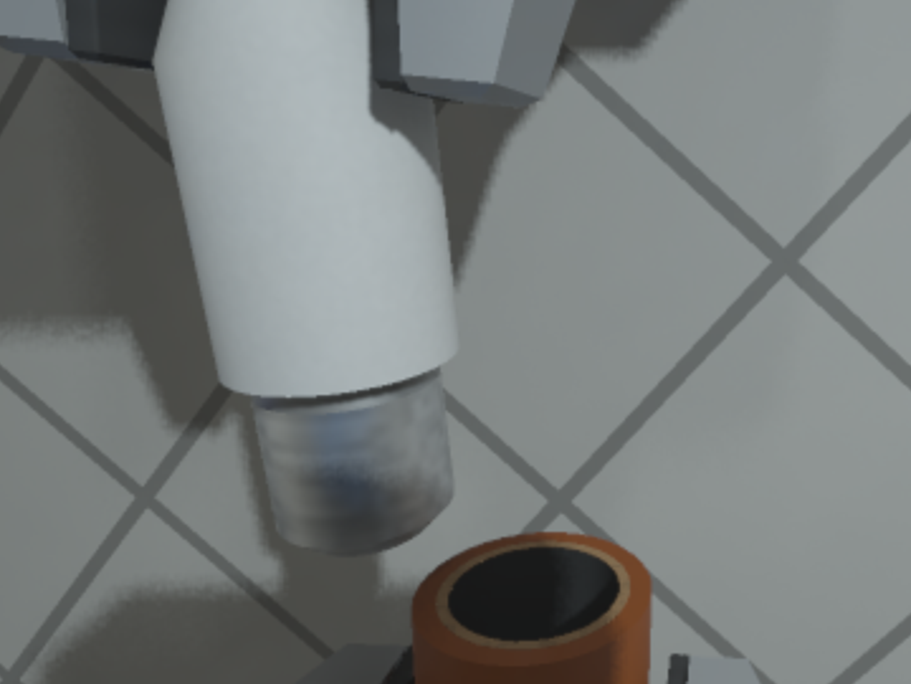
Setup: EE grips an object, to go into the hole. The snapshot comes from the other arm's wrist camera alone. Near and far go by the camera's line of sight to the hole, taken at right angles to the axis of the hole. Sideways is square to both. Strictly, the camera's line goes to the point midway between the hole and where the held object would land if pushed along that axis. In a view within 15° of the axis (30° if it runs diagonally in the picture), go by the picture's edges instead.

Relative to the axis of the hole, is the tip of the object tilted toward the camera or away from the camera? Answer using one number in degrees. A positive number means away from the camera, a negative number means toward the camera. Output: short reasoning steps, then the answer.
If it were straight, the object would be seen about 63° from end-on
It's seen about 62° from end-on
Its tail end leans 63 - 62 = 1° toward the camera, so its tip points away from the camera
Final answer: 1
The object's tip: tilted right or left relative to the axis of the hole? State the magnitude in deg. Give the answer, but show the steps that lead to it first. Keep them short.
Tip at (372, 524)
30 mm back along its center line: (310, 130)
If it were straight, that would be at (347, 129)
The difference has a component of 34.7 px left
At about 16.43 px/mm, that's 34.7 / 16.43 = 2.1 mm
Its tail end leans asin(2.1 / 30) = 4° that way, so its tip points right
Final answer: right, 4°
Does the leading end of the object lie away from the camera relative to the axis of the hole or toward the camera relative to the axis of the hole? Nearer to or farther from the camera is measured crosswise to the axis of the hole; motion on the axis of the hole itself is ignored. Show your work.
Tip at (372, 524), hole at (536, 589)
Gap along the axis ≈ 5.0 mm
Pushed straight in, it lands at (375, 581)
Its miss has a component of 30.3 px away from the camera
Scale that way ≈ 6.82 px/mm
Offset = 30.3 / 6.82 = 4.4 mm
Final answer: away
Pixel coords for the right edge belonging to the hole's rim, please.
(618, 577)
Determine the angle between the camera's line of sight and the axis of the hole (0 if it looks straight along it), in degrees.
58°
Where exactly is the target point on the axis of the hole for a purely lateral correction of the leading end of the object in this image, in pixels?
(535, 533)
